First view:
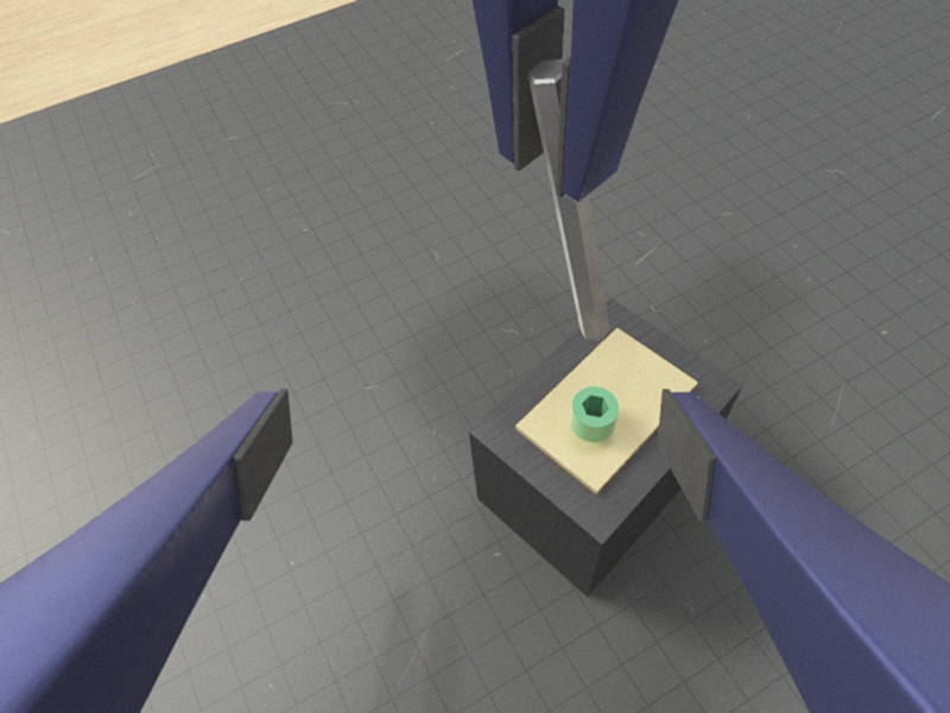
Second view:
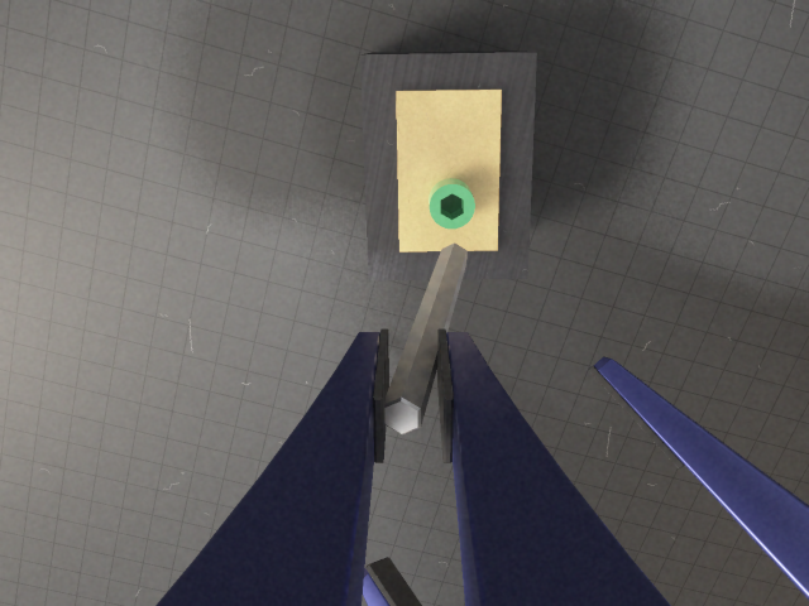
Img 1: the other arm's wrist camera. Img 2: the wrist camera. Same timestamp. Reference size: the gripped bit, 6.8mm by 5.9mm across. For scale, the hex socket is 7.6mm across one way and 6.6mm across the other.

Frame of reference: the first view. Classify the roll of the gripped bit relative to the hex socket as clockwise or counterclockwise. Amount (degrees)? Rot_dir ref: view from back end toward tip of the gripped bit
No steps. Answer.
1° clockwise
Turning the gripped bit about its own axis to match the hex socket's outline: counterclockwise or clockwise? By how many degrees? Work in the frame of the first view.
1° counterclockwise
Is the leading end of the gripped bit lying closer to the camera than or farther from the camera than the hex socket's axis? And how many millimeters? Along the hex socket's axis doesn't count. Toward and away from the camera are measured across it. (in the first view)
2.2 mm closer
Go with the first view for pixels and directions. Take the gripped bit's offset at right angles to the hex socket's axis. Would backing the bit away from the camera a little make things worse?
No
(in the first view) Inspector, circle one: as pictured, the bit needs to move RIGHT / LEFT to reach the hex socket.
Right
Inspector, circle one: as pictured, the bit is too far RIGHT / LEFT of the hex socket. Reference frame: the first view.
Left
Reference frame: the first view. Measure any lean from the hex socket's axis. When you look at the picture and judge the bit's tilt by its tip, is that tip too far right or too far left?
The tip is too far right.
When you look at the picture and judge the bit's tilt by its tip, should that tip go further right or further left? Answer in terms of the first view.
The tip should go further left.
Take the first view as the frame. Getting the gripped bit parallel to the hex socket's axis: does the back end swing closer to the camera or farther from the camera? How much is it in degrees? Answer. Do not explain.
1° closer
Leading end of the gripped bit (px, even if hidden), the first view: (595, 330)
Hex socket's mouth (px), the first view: (595, 406)
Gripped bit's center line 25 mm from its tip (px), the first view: (581, 255)
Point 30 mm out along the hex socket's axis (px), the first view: (605, 344)
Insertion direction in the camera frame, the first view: [0.05, 0.56, 0.83]
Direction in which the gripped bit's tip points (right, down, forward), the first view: [0.24, 0.58, 0.77]
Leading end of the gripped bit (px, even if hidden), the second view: (454, 255)
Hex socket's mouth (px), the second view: (452, 206)
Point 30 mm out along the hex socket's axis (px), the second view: (458, 233)
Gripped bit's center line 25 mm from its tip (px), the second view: (439, 300)
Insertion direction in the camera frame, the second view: [0.00, -0.33, 0.94]
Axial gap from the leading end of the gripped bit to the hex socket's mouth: 37.9 mm
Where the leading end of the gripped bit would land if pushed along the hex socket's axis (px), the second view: (447, 218)
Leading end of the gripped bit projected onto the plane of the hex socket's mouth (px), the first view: (583, 411)
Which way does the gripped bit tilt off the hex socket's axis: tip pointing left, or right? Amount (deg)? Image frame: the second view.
10° right
